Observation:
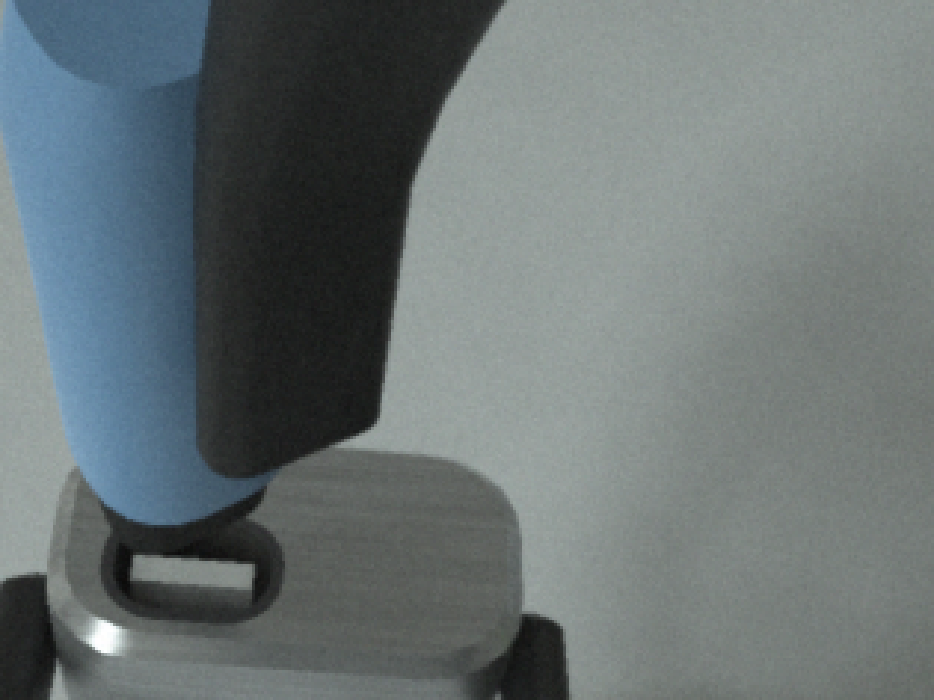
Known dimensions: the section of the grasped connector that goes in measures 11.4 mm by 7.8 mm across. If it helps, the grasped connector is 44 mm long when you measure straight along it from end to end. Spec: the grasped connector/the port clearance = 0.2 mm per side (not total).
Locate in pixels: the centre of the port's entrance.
[192, 565]
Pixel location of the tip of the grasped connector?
[184, 491]
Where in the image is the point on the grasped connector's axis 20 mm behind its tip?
[170, 319]
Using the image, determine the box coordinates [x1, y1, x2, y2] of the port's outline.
[113, 520, 271, 613]
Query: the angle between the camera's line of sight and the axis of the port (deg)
35
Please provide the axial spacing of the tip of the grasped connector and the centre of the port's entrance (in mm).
12
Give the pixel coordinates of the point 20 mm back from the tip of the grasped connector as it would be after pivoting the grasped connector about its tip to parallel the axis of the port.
[178, 277]
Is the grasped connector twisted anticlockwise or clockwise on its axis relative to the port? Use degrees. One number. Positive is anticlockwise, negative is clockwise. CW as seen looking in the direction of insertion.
+33
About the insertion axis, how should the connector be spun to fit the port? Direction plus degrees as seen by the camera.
CW 33°
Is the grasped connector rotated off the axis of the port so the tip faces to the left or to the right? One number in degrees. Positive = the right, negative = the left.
+1
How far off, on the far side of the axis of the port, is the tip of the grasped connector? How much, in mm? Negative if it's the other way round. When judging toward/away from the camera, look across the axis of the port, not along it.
-2
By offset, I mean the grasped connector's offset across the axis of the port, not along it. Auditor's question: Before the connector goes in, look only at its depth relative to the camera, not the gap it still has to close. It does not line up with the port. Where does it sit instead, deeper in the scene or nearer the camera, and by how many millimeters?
Nearer the camera, 2 mm
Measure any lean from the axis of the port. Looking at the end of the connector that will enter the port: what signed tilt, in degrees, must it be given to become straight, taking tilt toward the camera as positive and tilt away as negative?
9°
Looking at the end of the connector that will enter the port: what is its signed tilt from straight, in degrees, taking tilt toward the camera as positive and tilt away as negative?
-9°
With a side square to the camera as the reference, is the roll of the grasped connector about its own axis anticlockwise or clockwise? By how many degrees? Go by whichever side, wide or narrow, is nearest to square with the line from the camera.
24° anticlockwise
